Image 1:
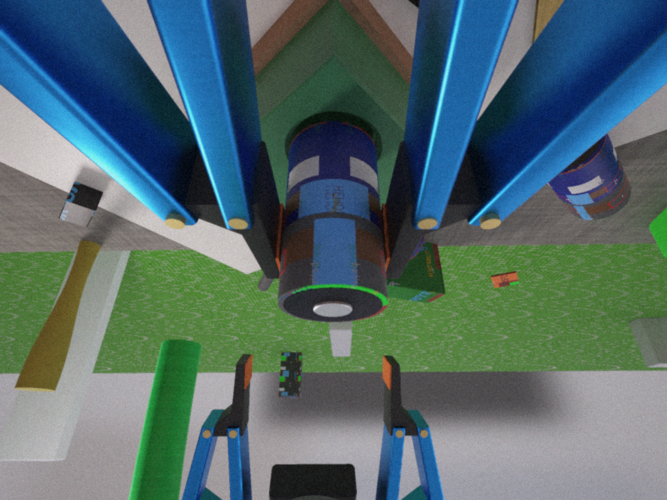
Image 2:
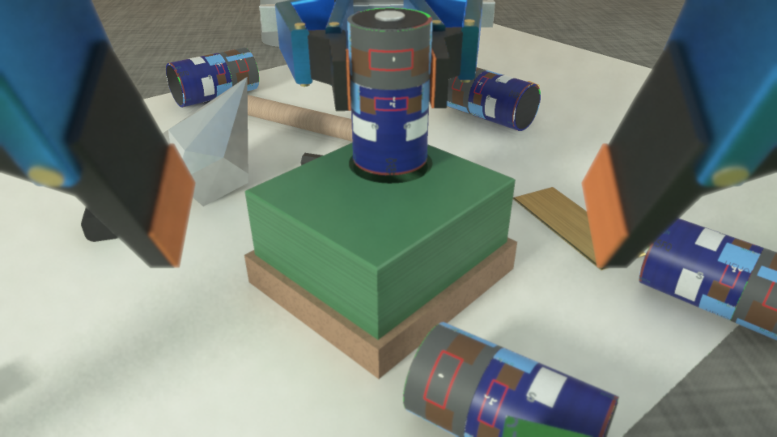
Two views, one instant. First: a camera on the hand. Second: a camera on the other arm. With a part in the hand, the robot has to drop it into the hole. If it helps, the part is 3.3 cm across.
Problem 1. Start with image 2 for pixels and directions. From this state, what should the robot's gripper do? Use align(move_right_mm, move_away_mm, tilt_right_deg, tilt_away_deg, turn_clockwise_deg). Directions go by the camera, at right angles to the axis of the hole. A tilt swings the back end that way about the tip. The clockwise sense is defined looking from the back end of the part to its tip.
align(0.3, -0.2, 0, 0, 0)
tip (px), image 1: (332, 154)
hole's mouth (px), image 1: (333, 150)
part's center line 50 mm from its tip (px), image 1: (332, 273)
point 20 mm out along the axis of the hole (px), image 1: (333, 191)
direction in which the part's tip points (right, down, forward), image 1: [0.00, -0.88, 0.48]
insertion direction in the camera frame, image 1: [0.00, -0.88, 0.48]
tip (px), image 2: (390, 157)
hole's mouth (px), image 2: (390, 162)
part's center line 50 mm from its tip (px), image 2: (389, 46)
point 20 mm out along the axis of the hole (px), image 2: (390, 121)
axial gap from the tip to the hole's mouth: 2.2 mm
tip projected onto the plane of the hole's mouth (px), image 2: (390, 162)
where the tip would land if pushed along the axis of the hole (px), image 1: (332, 150)
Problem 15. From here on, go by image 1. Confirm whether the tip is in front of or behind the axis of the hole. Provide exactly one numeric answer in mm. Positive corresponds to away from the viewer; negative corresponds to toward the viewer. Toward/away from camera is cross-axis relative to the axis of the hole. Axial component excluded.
-0.2
